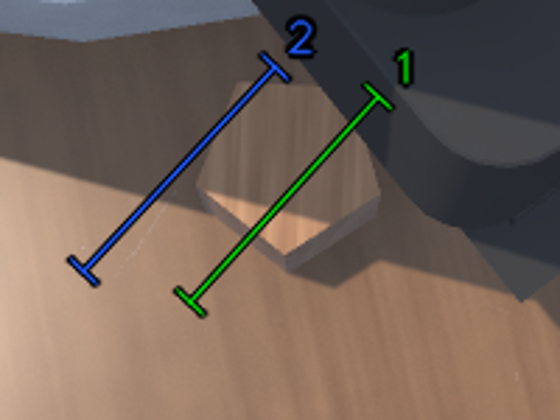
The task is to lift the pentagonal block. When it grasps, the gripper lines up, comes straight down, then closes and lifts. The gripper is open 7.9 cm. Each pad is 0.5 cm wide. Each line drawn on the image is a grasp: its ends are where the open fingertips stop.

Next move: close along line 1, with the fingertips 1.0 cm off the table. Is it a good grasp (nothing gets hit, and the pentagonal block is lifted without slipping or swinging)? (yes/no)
yes
